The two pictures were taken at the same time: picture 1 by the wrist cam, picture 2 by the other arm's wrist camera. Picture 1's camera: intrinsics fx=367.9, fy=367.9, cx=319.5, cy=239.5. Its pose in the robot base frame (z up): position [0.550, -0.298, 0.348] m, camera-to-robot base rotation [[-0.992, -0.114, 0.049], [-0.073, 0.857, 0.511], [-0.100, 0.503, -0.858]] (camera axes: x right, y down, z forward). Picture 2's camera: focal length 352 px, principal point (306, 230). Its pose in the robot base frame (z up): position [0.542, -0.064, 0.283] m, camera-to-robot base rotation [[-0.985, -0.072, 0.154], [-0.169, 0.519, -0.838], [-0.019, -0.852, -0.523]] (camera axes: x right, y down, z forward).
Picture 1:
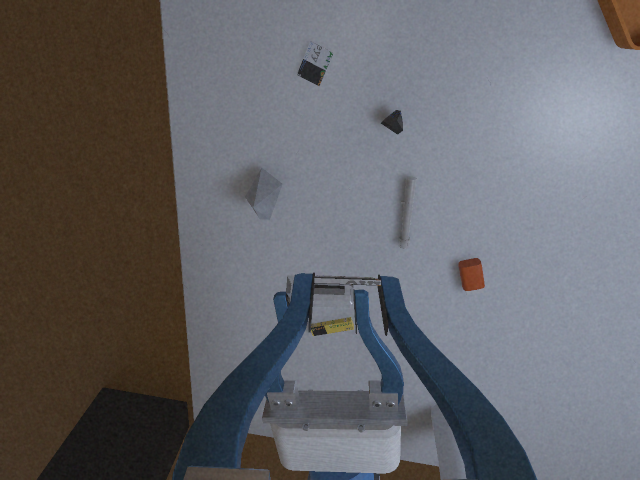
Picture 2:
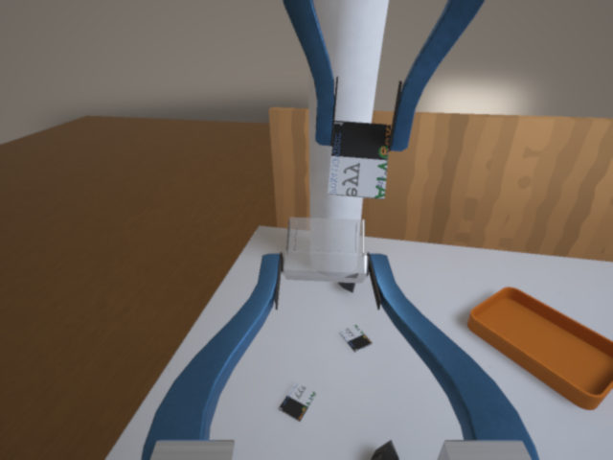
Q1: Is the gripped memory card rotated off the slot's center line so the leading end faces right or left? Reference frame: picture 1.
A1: left

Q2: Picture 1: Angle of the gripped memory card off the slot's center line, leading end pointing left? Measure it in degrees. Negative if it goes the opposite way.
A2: 2

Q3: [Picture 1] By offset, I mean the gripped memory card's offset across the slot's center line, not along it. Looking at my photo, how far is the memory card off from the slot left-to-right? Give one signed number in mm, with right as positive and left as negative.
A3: +12.0 mm

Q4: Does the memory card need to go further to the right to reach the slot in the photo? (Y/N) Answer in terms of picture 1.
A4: N

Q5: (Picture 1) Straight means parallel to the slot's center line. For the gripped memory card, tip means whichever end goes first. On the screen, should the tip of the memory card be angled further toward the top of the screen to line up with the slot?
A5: No

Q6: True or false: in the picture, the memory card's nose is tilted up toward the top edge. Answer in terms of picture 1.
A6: True
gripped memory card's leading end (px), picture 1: (343, 278)
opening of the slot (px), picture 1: (318, 285)
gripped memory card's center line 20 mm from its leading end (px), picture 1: (345, 280)
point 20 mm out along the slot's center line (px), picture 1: (315, 273)
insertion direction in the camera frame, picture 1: [0.07, 0.37, 0.93]
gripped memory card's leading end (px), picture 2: (355, 196)
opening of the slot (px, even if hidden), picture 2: (326, 222)
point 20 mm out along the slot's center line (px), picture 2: (328, 179)
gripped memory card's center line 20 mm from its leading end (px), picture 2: (360, 150)
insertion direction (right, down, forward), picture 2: [-0.06, 0.94, -0.34]
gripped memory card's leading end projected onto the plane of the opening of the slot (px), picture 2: (355, 223)
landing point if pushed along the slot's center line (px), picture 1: (343, 285)
